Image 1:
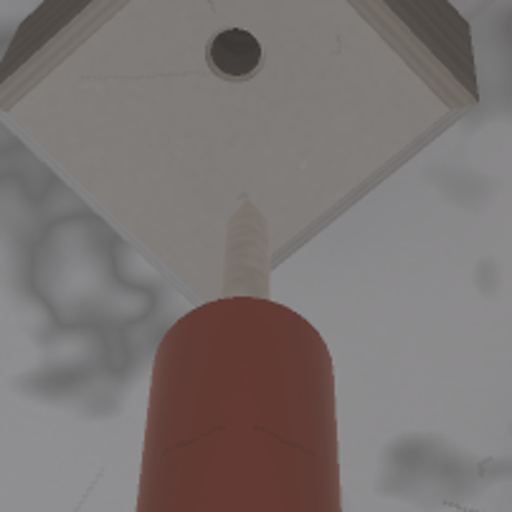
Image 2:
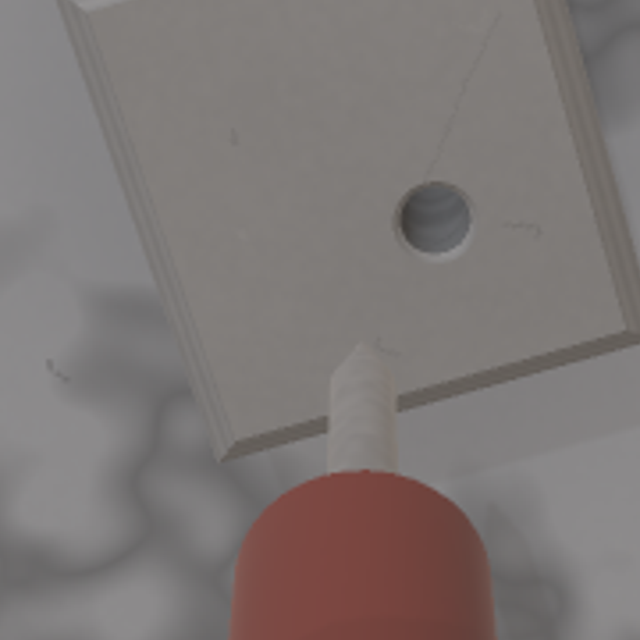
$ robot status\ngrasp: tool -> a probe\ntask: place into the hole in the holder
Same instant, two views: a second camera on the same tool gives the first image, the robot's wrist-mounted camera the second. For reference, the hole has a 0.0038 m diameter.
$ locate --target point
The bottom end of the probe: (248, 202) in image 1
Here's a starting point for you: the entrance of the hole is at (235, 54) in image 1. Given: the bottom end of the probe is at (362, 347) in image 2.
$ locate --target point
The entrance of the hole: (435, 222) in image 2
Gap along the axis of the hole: 18.2 mm

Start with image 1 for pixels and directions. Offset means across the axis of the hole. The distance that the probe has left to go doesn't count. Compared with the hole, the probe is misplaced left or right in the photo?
Right
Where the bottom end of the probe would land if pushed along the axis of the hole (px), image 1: (262, 99)

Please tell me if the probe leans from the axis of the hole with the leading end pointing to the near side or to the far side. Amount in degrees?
Far side, 1 degree

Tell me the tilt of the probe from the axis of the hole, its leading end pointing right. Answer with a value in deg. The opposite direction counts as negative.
-3
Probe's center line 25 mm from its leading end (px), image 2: (362, 604)

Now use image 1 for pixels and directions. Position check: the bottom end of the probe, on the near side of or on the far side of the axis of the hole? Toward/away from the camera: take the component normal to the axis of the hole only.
Far side

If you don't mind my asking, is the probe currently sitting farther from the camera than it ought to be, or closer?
farther
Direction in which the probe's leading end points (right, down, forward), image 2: [0.00, -0.42, 0.91]
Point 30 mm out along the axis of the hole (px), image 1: (202, 230)
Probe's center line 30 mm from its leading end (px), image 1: (241, 439)
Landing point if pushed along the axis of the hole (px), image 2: (358, 227)

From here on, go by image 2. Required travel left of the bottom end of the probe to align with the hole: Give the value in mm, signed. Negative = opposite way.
-4.1

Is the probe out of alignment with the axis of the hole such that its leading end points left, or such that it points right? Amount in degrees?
Right, 1 degree
